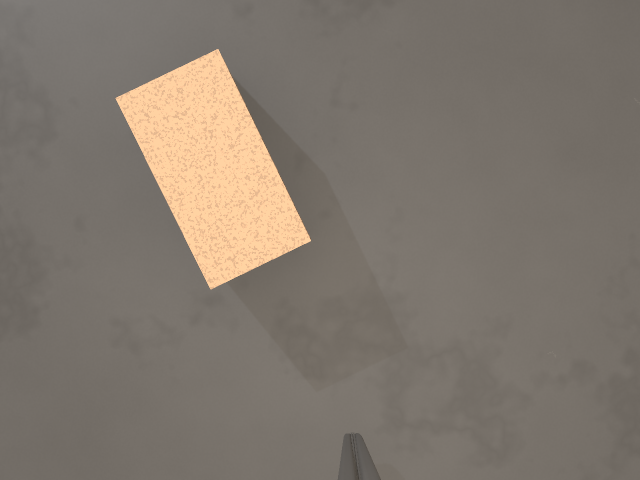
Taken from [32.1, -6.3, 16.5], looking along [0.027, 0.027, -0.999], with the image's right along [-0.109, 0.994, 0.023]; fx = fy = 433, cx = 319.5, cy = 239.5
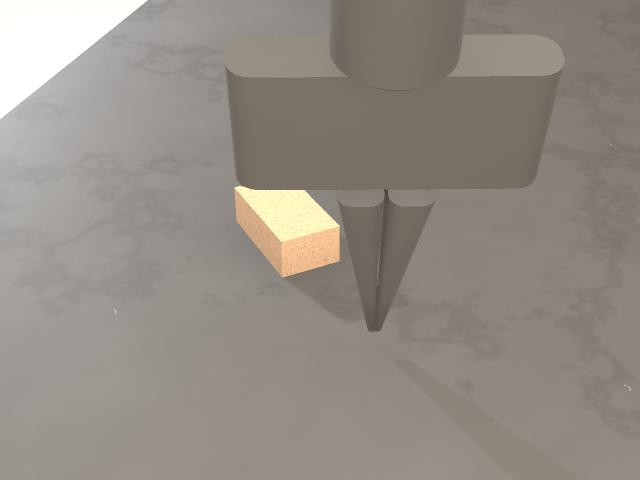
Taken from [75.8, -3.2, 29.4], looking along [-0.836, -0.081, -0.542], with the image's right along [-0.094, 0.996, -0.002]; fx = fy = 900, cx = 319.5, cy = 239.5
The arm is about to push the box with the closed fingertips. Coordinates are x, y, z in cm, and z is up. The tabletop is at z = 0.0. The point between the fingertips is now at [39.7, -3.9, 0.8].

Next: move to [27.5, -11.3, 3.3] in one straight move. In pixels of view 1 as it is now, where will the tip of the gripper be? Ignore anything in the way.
[162, 53]

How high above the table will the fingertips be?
3.3 cm

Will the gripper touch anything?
Yes

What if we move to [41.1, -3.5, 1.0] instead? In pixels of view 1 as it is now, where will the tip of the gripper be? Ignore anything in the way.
[358, 479]
